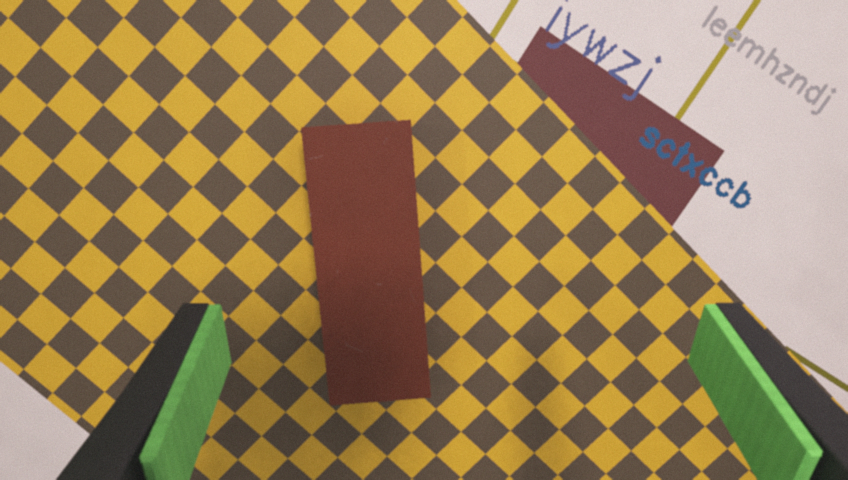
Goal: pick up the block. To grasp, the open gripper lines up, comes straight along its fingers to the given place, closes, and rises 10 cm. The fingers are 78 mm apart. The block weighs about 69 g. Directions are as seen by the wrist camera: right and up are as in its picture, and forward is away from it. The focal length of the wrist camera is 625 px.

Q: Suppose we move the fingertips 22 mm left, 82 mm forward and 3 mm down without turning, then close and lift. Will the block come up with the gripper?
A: No.

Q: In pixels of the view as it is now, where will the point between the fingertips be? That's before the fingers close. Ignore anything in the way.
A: (371, 301)

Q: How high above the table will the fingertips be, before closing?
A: 37 mm

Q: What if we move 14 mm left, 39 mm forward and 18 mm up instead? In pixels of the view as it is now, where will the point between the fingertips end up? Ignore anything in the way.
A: (390, 227)

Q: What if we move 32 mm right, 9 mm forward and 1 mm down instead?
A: (634, 329)
